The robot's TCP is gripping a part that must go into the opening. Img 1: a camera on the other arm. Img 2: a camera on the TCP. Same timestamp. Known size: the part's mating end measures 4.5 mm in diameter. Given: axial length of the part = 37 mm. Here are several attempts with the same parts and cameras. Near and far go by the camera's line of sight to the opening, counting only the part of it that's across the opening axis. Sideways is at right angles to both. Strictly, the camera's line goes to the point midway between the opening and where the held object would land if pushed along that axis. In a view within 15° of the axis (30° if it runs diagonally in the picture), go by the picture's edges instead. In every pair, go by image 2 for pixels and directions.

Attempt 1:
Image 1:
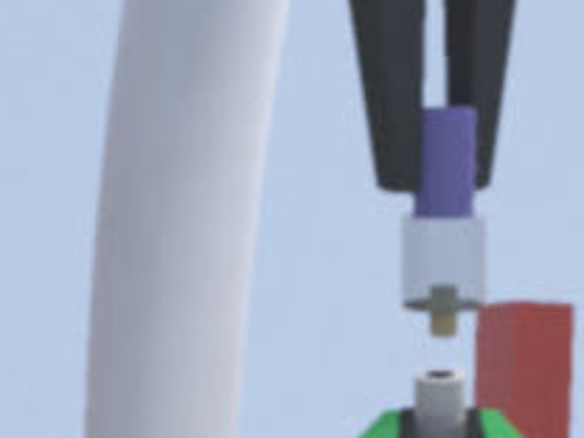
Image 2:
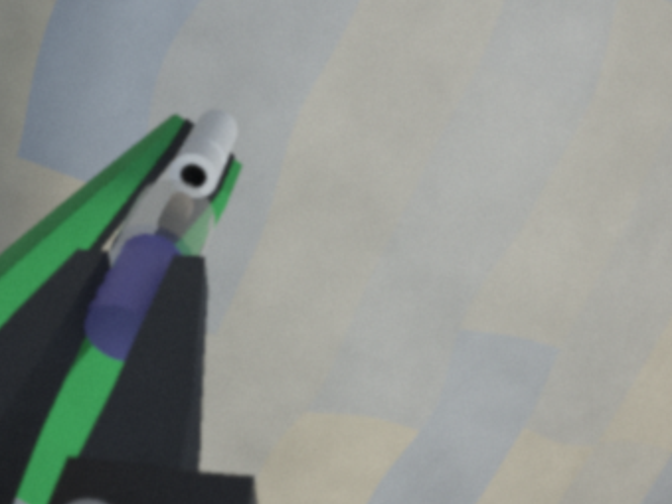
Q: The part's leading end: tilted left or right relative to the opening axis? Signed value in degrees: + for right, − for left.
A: 0
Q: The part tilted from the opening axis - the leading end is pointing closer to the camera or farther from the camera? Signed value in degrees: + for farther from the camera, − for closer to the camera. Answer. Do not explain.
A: 0
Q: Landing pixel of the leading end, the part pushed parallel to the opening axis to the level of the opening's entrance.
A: (190, 183)
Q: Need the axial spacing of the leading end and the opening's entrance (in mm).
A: 7.1 mm

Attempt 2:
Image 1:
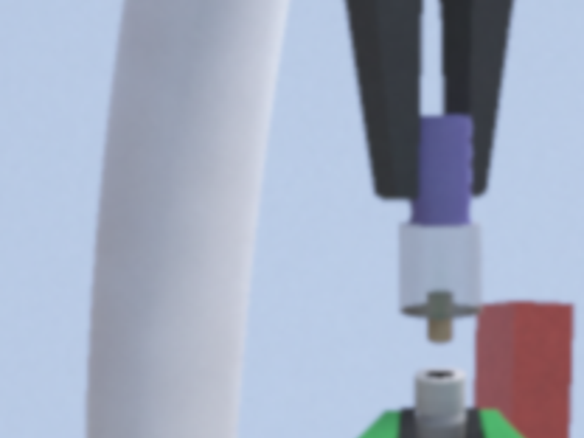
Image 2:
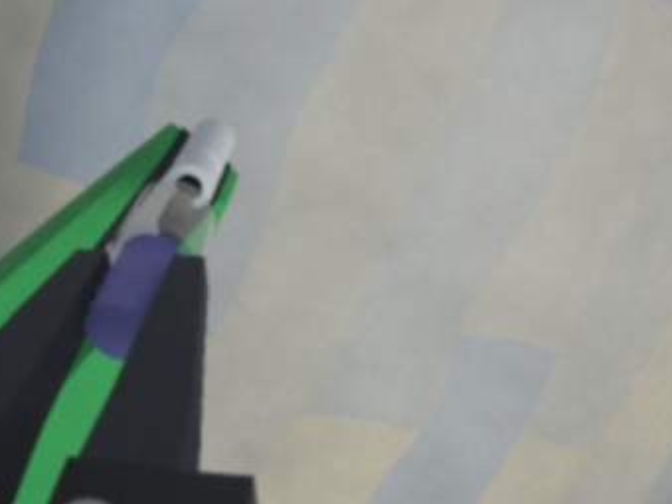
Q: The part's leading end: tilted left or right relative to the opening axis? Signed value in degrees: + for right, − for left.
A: 0
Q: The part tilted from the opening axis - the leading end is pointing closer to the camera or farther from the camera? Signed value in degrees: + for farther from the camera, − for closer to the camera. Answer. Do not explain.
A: 0
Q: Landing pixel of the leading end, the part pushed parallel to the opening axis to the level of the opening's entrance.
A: (189, 186)
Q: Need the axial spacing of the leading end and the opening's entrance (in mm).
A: 5.8 mm

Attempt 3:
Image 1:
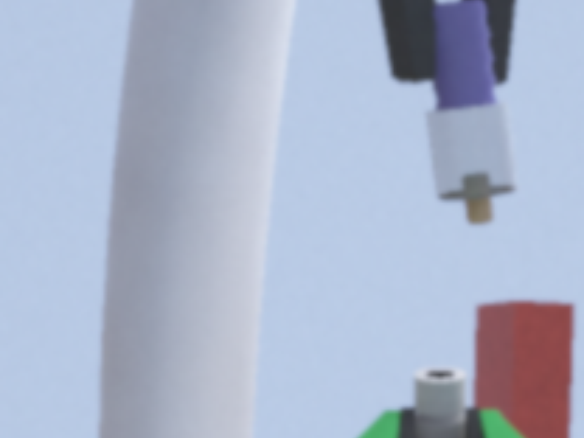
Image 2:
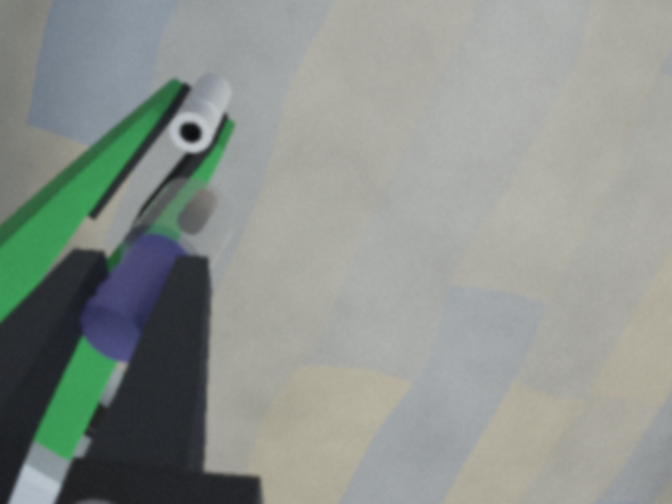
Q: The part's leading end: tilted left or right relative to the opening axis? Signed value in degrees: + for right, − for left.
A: 8
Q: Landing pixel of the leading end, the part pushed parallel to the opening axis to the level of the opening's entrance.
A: (231, 135)
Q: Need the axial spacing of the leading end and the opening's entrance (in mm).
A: 25.2 mm
